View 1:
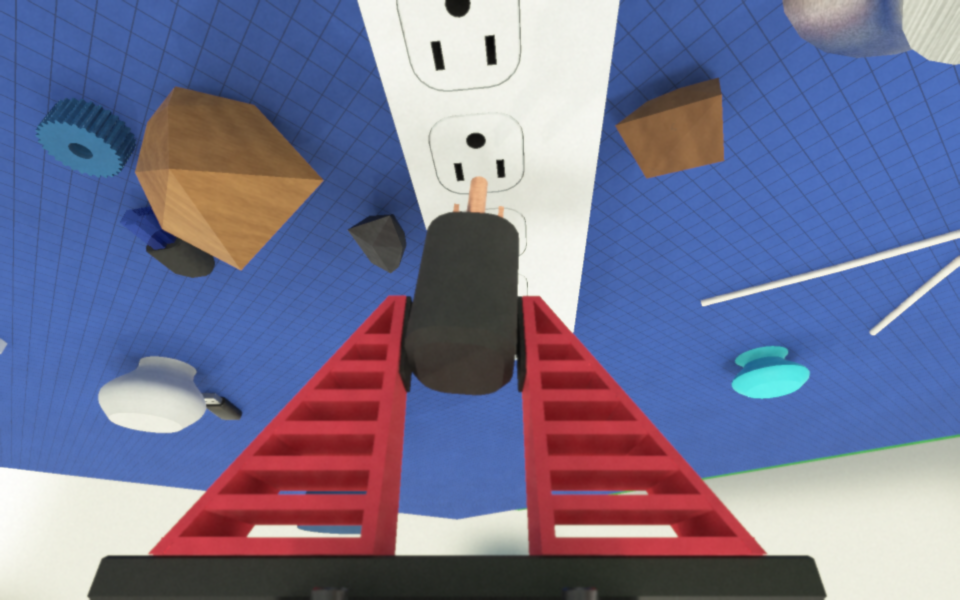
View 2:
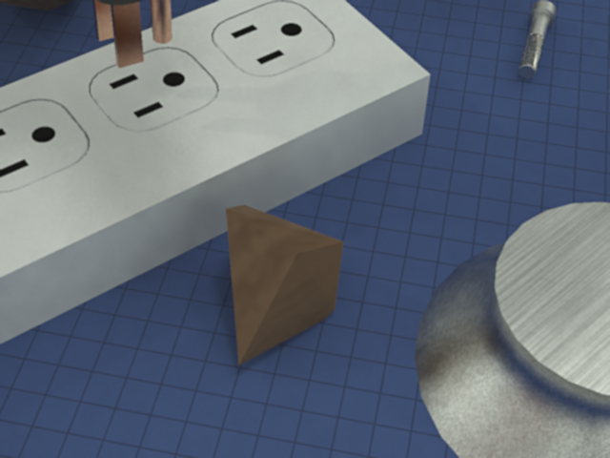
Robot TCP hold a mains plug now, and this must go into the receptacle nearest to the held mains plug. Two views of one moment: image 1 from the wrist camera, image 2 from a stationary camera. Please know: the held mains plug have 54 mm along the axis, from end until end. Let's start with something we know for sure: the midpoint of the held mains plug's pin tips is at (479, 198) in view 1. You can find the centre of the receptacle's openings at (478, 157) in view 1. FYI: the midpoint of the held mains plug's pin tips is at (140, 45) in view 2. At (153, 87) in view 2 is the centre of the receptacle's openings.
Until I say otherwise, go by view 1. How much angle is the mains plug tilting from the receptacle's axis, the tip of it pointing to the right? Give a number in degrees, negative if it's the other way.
4
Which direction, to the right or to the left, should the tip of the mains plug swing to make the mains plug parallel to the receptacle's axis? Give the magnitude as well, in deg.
4 degrees left
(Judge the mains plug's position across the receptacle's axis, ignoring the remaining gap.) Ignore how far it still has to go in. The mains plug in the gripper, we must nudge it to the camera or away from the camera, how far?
To the camera, 2.2 mm.
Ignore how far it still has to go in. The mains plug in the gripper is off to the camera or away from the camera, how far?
Away from the camera, 2.2 mm.
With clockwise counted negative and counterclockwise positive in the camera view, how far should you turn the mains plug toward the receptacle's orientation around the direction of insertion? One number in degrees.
+6°
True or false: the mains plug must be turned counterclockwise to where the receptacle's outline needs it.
True
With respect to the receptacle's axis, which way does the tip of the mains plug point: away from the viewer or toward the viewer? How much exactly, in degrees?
4 degrees away
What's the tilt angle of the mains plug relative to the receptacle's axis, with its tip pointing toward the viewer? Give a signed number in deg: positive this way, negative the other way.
-4
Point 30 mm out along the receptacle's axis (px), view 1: (478, 235)
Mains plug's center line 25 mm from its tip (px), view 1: (471, 266)
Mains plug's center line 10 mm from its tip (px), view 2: (137, 9)
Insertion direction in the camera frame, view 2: [-0.02, 0.66, 0.76]
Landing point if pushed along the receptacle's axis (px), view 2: (146, 91)
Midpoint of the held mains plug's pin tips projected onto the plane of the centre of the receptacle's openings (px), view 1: (479, 163)
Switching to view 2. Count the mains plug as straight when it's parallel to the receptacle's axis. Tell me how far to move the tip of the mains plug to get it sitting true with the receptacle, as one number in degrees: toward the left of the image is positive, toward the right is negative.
-2°
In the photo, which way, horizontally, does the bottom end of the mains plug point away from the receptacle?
Left
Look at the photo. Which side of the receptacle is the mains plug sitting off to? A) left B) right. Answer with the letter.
A
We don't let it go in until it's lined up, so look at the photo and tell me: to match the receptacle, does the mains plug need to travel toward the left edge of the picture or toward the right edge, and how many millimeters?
Toward the right edge, 2.0 mm
